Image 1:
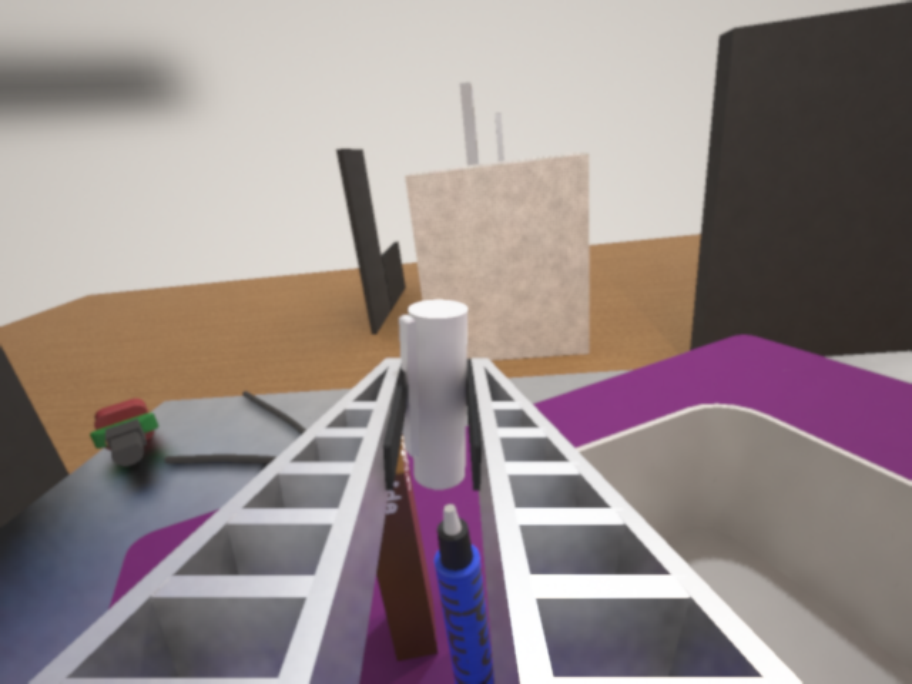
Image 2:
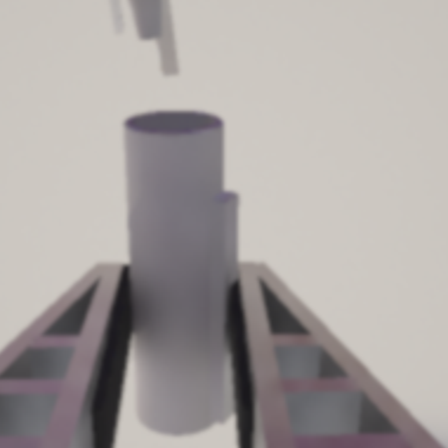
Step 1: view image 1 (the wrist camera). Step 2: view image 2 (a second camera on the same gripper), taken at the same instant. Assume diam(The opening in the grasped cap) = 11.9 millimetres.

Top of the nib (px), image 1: x=449, y=508
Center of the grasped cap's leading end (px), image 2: x=173, y=120
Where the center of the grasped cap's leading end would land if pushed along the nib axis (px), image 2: x=161, y=35
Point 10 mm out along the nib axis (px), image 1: x=445, y=480
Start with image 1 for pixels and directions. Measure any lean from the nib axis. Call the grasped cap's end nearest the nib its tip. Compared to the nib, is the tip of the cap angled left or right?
Left.
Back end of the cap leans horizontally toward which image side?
Right
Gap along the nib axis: 12 mm
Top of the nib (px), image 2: x=150, y=38
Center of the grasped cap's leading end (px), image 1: x=439, y=473
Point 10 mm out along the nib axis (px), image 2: x=161, y=111
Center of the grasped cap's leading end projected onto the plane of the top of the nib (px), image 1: x=444, y=506
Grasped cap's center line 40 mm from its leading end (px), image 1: x=438, y=342
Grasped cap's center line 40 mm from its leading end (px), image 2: x=178, y=364
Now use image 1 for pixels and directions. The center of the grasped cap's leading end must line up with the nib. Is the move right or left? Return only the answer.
Right
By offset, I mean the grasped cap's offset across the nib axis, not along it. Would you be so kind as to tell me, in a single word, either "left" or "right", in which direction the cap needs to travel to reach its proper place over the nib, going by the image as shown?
right
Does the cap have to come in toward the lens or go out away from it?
in
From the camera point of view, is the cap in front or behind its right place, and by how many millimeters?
Behind, 1 mm
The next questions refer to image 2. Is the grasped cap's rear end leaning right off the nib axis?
No
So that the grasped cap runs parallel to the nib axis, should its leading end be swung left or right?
Left
